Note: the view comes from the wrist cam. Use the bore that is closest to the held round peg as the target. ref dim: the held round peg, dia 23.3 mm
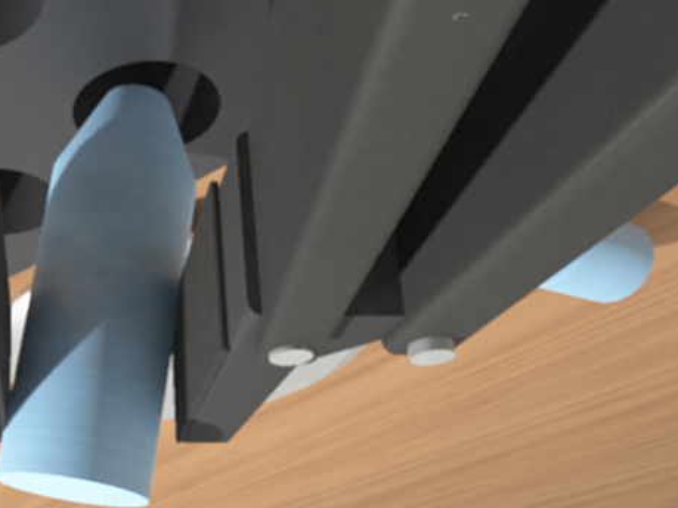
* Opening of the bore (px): (145, 111)
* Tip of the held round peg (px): (137, 105)
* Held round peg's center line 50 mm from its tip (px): (87, 394)
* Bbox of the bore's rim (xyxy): [72, 60, 220, 154]
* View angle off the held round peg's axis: 57.5 degrees
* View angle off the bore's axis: 53.4 degrees
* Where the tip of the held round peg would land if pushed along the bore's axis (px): (137, 99)
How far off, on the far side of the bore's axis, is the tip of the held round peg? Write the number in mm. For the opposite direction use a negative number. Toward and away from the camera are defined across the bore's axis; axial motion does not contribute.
-3.4
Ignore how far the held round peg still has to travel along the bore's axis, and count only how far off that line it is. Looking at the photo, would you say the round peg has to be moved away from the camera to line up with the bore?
Yes
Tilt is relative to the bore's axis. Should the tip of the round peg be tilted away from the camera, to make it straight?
Yes
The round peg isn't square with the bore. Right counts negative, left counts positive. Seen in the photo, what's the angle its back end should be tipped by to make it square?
-10.5°
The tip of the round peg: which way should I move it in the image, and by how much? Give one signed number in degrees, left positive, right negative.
10.5°
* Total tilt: 11.1 degrees
